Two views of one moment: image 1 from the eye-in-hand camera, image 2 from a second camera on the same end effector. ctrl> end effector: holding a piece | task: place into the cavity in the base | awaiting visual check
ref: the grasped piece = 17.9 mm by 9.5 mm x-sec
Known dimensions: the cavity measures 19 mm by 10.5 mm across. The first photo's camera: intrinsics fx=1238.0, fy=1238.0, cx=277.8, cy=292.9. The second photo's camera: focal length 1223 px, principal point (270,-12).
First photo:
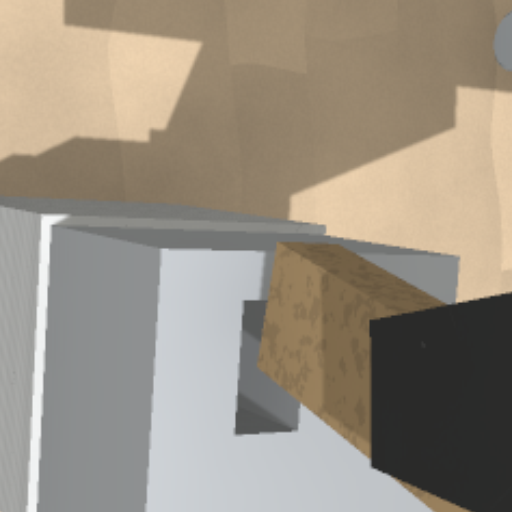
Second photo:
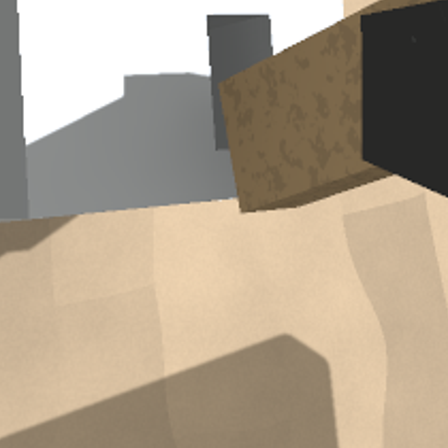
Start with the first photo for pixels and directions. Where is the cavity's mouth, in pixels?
(271,367)

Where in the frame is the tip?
(294,303)

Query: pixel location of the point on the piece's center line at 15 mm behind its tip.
(347,339)

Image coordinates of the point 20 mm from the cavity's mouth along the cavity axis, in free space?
(352,394)

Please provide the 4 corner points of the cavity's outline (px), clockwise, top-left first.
(243,300), (307,300), (298,431), (234,435)

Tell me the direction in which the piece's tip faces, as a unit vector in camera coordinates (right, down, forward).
[-0.45, -0.30, 0.84]

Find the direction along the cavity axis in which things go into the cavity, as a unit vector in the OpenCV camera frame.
[-0.52, -0.13, 0.84]

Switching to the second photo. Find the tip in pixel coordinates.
(254,147)

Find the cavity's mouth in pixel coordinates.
(243,80)

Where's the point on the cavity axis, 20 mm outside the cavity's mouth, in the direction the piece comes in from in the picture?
(322,66)

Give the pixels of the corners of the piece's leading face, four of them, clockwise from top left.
(221,91), (266,89), (287,202), (241,207)

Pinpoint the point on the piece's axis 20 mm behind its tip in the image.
(341,110)

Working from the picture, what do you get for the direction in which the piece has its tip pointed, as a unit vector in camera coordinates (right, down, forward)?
[-0.55, 0.33, 0.77]

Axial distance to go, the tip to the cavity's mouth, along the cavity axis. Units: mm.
3.2 mm

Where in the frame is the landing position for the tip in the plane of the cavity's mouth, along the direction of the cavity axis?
(242,148)

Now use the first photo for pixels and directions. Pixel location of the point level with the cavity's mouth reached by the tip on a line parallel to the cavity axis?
(281,300)

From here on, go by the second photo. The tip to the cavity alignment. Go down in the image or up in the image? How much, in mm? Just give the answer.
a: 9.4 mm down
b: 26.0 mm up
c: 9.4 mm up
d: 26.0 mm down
c

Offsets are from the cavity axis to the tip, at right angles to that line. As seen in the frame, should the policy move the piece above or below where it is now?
Above

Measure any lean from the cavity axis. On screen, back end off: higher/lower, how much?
Higher, 10°

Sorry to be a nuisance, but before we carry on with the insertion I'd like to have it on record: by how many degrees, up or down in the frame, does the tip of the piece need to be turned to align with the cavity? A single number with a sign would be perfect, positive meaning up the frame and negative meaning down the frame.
+10°

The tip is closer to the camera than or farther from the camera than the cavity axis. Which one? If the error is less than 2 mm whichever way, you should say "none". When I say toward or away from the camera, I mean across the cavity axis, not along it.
none

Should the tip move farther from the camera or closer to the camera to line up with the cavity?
farther

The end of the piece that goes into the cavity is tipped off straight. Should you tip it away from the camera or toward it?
away

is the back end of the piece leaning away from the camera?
yes

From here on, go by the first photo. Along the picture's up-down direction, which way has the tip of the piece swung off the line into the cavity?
Upward
